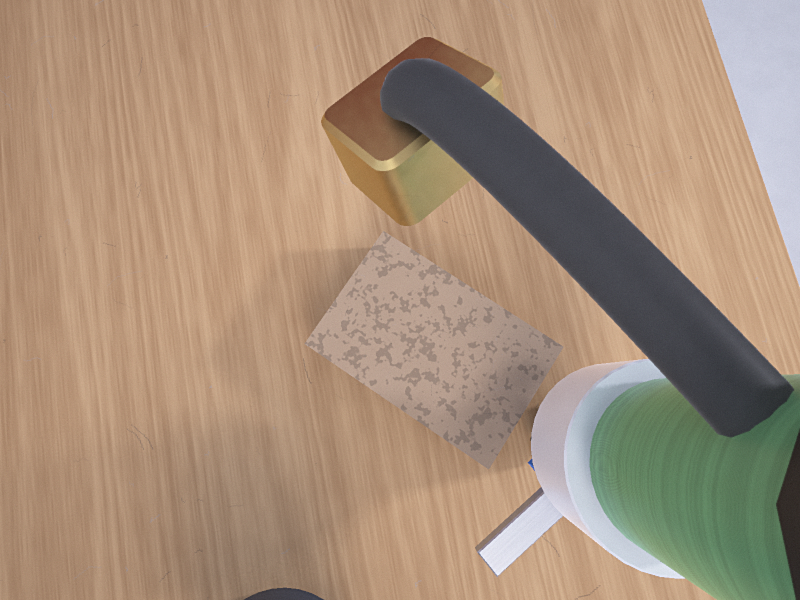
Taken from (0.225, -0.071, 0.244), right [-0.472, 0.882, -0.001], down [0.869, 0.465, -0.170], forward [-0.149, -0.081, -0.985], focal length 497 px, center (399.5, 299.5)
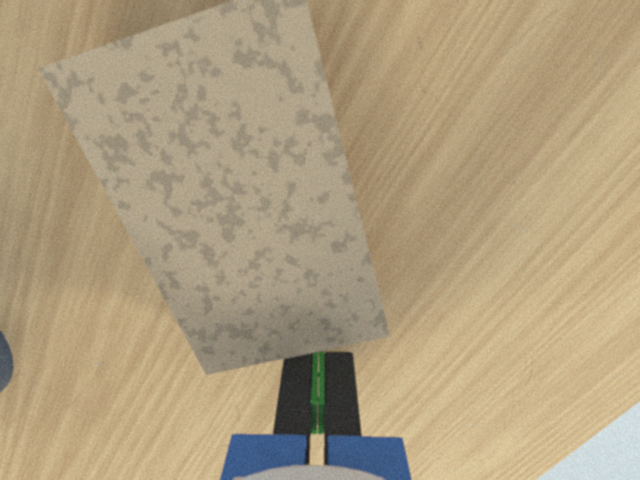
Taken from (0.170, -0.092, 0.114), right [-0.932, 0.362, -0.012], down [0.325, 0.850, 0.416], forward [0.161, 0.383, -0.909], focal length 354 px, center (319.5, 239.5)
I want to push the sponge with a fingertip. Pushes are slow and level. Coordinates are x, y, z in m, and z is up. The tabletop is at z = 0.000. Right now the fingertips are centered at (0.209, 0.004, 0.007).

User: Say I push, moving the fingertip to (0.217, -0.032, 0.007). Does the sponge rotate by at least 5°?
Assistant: Yes

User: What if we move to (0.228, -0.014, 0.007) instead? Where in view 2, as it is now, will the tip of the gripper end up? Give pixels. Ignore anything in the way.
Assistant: (254, 345)

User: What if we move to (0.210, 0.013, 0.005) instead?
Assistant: (324, 377)
